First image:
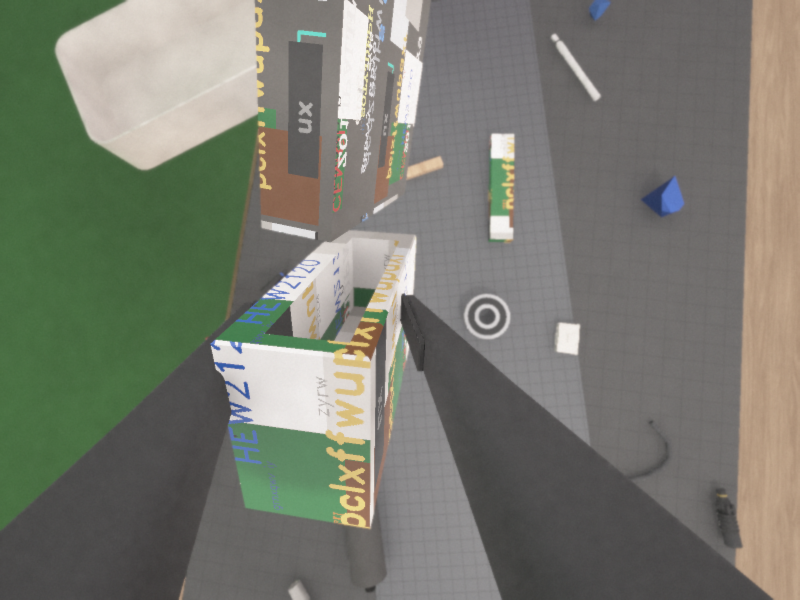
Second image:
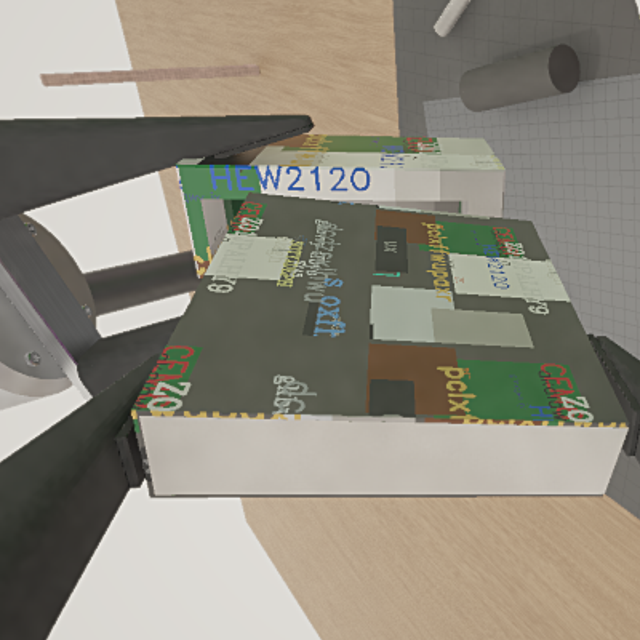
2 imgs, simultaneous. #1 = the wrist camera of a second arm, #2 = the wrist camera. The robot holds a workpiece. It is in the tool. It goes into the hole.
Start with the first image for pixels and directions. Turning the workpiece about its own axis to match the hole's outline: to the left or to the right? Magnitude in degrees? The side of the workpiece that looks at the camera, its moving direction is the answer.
6° right
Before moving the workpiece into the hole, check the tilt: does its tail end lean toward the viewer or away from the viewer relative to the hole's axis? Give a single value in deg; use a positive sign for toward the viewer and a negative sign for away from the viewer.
1
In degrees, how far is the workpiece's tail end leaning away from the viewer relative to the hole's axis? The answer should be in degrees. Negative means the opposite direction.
-1
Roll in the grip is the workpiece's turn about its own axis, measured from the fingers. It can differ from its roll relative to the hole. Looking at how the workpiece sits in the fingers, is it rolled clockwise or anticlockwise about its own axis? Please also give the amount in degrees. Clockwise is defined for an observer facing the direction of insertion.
6° clockwise
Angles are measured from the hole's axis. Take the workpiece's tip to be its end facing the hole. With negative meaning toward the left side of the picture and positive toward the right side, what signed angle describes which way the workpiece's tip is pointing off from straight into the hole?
-5°
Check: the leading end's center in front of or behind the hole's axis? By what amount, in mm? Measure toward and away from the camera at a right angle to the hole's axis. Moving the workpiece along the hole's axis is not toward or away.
17.8 mm behind
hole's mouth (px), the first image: (351, 273)
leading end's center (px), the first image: (351, 206)
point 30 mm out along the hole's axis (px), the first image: (349, 178)
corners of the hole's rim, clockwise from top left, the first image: (352, 237), (399, 240), (349, 342), (264, 333)
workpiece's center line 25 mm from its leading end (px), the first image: (357, 128)
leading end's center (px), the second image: (395, 237)
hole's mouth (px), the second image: (341, 231)
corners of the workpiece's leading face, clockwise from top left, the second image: (249, 191), (531, 220), (520, 276), (252, 254)
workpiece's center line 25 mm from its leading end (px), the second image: (395, 276)
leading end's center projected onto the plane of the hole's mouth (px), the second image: (395, 219)
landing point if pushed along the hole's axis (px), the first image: (352, 256)
